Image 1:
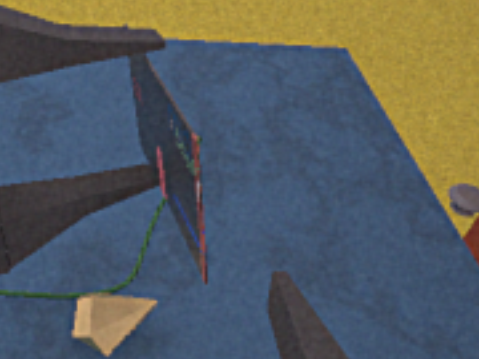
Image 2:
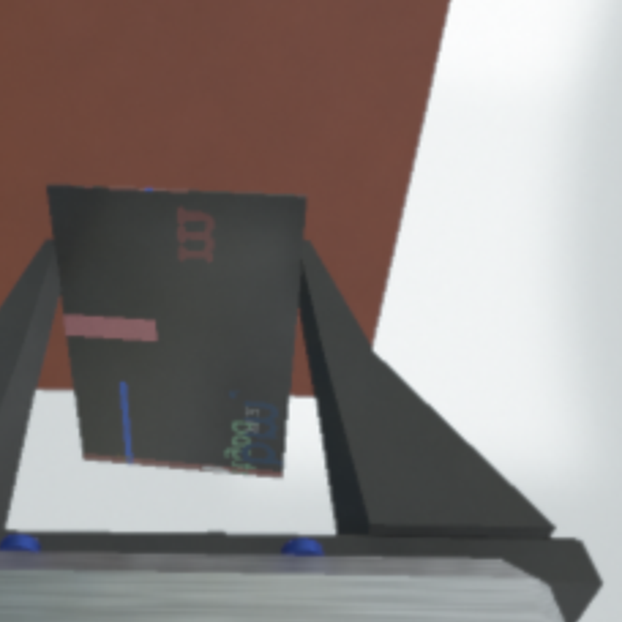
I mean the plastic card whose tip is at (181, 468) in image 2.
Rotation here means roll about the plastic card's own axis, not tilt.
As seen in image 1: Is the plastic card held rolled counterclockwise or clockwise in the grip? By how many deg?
Counterclockwise, 5°
